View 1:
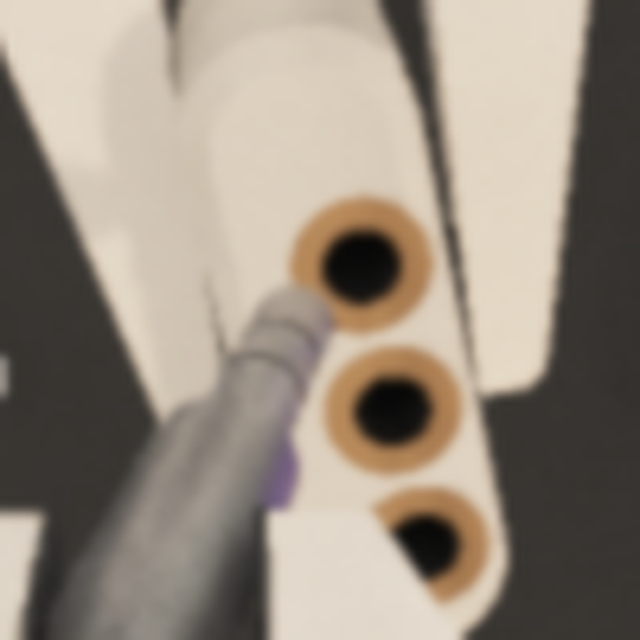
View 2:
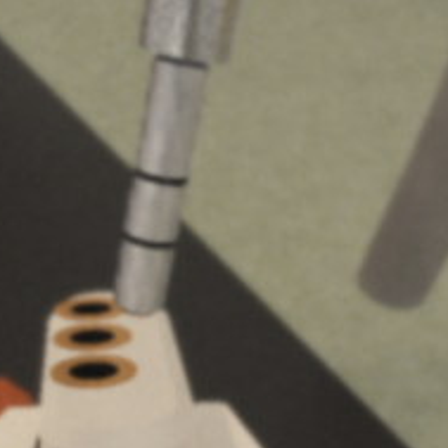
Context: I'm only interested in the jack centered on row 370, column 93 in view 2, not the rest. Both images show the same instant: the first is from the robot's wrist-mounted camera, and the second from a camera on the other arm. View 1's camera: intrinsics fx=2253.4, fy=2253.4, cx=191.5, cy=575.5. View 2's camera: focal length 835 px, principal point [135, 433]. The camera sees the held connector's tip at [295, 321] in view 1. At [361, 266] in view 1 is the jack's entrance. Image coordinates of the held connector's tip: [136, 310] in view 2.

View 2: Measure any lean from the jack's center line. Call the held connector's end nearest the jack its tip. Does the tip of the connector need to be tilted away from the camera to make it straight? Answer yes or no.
no

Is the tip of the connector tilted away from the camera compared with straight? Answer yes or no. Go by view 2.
yes

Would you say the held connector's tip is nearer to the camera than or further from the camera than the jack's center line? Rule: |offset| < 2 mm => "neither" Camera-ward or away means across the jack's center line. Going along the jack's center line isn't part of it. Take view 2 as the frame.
neither

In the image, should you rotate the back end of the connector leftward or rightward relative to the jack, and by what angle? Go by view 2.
Leftward, 11°

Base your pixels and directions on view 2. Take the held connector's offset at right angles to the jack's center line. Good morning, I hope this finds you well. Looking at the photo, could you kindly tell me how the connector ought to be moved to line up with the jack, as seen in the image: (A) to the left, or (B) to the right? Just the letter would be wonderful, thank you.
A

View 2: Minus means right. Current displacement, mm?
-5.8 mm
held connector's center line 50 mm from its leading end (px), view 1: [159, 598]
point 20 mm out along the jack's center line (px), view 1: [382, 354]
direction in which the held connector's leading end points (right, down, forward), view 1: [0.20, -0.42, 0.89]
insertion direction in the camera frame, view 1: [-0.01, -0.44, 0.90]
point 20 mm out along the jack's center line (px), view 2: [84, 215]
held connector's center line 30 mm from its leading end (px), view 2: [183, 54]
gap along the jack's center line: 7.8 mm
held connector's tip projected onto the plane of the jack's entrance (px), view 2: [138, 367]
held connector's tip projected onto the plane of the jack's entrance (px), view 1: [291, 288]

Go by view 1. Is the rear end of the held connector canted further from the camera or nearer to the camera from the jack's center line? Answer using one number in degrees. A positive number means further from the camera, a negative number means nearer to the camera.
-3
